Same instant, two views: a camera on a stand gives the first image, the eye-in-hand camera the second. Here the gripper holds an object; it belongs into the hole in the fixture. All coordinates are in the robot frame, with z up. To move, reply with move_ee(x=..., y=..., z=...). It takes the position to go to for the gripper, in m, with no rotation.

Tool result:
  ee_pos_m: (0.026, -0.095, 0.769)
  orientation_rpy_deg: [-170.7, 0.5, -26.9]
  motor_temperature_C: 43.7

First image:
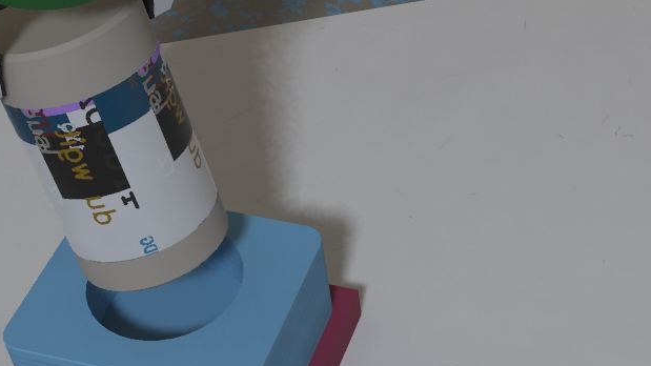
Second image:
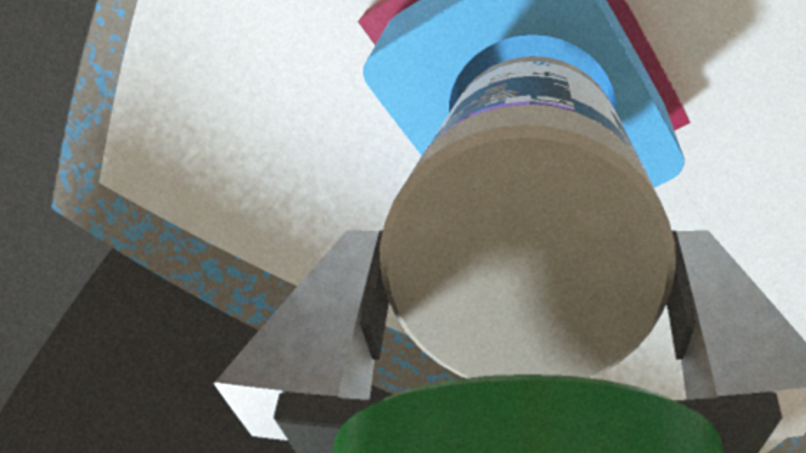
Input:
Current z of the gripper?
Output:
0.769 m
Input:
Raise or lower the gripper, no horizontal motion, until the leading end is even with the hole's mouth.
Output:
move_ee(x=0.026, y=-0.095, z=0.749)
